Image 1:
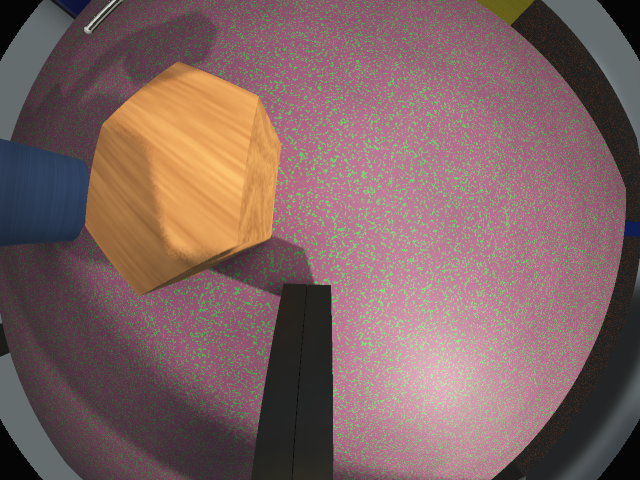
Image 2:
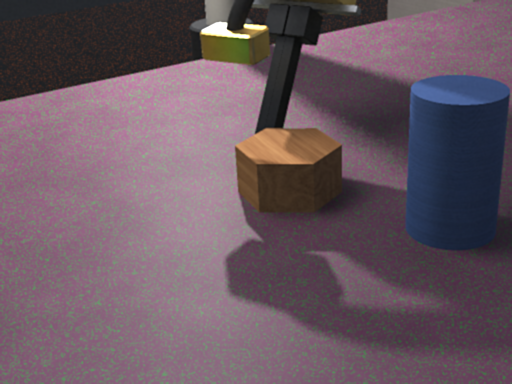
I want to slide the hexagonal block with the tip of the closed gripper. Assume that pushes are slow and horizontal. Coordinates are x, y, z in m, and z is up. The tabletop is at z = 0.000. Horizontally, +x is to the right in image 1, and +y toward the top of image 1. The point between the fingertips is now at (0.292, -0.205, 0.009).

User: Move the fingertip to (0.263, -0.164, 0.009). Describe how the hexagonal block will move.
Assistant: It slides, and turns counterclockwise by about 15° (seen from above).

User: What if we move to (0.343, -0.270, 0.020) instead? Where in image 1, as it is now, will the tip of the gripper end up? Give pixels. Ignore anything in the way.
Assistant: (416, 422)

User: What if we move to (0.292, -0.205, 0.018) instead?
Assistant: (305, 305)
